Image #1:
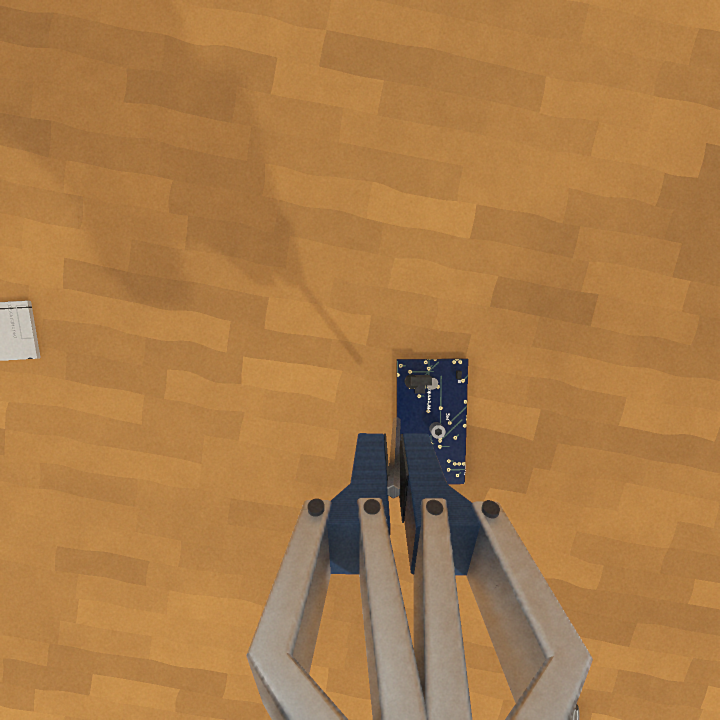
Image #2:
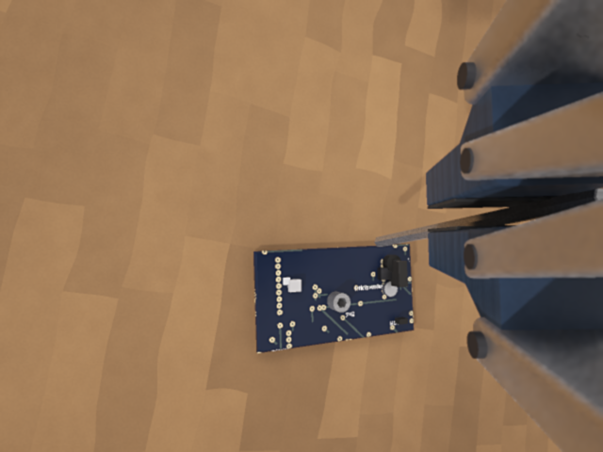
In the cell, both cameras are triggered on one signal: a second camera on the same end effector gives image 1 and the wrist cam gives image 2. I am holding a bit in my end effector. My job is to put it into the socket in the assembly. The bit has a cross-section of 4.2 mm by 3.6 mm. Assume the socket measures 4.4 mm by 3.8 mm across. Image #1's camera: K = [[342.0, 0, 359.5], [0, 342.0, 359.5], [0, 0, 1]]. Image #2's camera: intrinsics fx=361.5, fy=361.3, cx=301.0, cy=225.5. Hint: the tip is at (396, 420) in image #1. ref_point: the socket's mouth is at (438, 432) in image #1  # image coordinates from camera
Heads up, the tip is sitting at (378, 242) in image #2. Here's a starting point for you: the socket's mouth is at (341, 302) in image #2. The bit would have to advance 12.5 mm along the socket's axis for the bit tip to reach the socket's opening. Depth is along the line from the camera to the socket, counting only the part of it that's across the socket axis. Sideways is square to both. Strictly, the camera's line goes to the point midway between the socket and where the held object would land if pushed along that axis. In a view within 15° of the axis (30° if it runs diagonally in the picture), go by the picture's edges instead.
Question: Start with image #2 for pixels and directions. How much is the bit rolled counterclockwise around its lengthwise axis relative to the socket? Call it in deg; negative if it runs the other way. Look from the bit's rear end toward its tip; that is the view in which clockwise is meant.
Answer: -0.9
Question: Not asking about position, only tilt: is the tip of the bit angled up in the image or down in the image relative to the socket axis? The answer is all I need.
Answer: down
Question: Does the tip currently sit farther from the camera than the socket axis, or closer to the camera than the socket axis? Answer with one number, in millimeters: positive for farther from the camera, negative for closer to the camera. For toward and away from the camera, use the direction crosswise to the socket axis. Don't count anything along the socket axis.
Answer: 5.2
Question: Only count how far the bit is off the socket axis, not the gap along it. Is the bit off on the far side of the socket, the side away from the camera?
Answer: Yes
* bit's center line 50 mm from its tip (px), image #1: (394, 458)
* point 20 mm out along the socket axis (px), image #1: (447, 445)
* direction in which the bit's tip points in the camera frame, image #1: [0.12, -0.10, 0.99]
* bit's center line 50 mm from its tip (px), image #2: (488, 219)
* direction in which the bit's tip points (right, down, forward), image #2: [-0.36, 0.15, 0.92]
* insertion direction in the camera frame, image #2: [-0.34, 0.04, 0.94]
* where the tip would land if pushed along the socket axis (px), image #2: (362, 242)
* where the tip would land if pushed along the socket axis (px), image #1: (394, 413)
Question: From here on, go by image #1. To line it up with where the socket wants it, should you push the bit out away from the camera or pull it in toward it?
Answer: Push out
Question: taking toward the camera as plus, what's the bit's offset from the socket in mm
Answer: +20.0 mm
